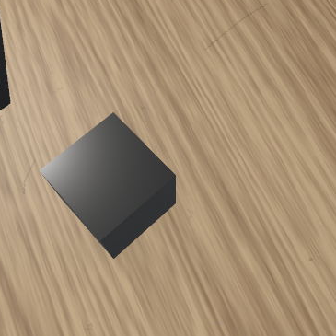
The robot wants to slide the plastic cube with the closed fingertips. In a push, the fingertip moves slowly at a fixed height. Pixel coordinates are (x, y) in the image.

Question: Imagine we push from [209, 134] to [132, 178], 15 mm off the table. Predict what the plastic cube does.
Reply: It slides along with almost no turn.

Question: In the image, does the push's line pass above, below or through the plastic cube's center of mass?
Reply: Through it

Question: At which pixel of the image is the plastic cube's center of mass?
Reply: [113, 188]

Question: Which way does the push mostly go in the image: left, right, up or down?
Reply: left
